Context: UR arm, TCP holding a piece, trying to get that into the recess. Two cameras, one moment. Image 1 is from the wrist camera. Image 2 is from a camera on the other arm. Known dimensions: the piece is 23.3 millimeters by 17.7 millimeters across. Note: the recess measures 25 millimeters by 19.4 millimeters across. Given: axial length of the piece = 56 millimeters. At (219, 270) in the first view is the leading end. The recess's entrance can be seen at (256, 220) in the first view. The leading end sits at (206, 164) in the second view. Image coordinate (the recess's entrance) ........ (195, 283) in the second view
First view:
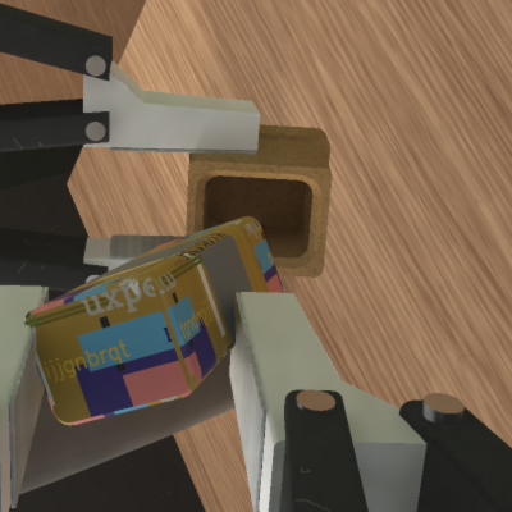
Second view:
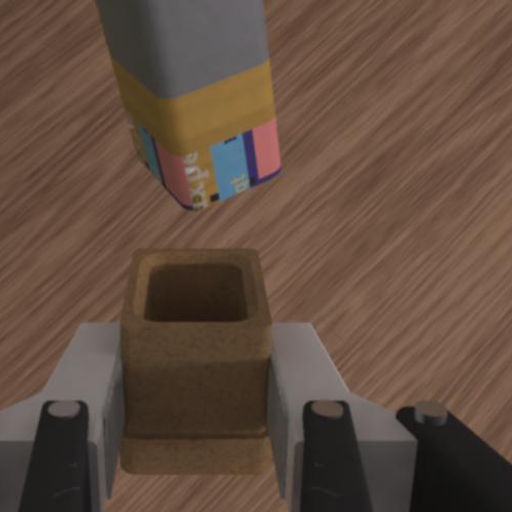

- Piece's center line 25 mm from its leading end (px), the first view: (178, 300)
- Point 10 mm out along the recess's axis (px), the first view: (256, 235)
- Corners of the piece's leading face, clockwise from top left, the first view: (157, 248), (255, 215), (283, 294), (184, 323)
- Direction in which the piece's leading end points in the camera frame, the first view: [0.35, -0.11, 0.93]
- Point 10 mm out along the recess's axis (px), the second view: (195, 236)
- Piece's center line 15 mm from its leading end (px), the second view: (190, 81)
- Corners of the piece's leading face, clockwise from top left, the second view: (137, 155), (218, 121), (282, 174), (191, 214)
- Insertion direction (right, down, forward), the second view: [0.00, 0.90, 0.44]
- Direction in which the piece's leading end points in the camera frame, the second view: [0.17, 0.75, 0.64]
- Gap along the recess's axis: 26.7 mm
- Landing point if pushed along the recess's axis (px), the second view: (205, 302)
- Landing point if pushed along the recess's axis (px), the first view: (224, 225)
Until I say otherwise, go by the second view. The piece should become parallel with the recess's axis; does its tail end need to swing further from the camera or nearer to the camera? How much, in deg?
15° further
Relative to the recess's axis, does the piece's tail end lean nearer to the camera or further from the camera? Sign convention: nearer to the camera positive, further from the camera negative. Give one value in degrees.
+15
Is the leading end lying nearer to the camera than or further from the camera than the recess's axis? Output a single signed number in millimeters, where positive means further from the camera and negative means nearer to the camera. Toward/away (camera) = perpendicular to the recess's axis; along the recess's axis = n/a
-7.4
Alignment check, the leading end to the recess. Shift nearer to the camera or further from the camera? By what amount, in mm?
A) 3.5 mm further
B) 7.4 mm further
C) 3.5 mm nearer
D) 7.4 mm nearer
B
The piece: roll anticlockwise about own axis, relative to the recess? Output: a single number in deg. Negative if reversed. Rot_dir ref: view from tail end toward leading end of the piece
+25
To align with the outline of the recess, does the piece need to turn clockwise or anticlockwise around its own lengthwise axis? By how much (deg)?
25° clockwise
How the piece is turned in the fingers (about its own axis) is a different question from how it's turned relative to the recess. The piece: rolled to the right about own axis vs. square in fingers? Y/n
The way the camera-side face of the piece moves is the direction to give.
Yes
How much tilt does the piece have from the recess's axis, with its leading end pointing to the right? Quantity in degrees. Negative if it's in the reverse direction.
+10
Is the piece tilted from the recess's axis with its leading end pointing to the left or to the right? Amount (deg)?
10° right
